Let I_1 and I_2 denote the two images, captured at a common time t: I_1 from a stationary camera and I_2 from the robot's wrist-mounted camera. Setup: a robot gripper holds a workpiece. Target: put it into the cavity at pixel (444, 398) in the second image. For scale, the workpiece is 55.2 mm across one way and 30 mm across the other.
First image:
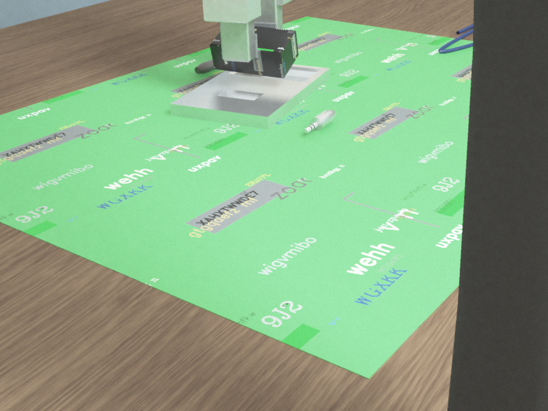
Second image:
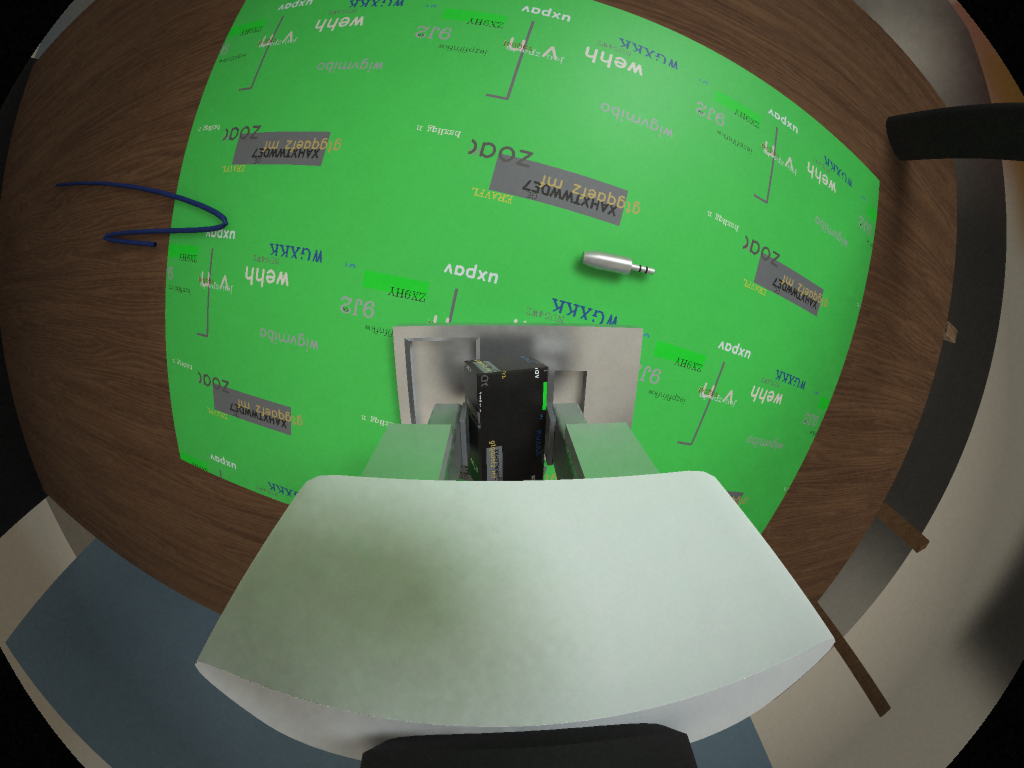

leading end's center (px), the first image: [256, 62]
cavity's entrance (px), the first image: [274, 71]
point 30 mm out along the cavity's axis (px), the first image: [274, 32]
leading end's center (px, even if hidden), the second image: [496, 415]
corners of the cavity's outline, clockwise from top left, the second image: [408, 342], [475, 341], [478, 449], [417, 448]
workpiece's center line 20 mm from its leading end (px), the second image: [512, 432]
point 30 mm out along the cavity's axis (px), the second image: [434, 424]
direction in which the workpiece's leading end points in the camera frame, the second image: [-0.37, -0.28, 0.89]
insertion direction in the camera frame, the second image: [-0.04, -0.31, 0.95]
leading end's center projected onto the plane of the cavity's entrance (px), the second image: [496, 404]
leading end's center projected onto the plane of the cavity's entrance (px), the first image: [256, 80]
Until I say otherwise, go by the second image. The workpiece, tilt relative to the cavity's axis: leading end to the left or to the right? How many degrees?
left, 18.2°
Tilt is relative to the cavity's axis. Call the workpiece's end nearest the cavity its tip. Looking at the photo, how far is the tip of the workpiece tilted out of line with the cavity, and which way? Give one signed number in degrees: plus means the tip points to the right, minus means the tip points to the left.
-18.2°
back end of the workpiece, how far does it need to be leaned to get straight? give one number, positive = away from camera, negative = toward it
+5.1°
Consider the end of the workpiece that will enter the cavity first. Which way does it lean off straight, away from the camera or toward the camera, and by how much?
Away from the camera, 5.1°
